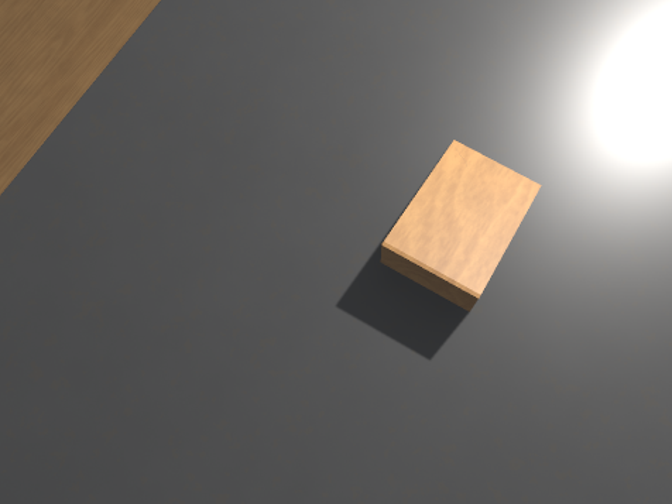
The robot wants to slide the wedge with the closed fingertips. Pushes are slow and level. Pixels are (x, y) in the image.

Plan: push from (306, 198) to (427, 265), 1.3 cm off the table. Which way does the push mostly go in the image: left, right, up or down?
right

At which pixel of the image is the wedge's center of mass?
(454, 234)

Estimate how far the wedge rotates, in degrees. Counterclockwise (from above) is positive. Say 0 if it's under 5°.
44
